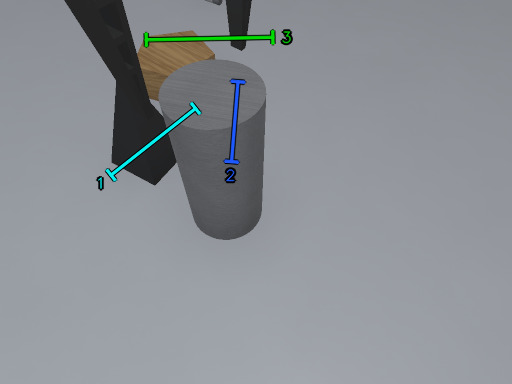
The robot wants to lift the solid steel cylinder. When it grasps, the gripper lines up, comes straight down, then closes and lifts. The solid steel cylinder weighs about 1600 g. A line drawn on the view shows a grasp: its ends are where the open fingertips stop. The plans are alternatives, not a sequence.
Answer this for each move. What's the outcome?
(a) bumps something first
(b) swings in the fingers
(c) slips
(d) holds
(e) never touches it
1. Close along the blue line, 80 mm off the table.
a
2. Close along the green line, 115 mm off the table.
e
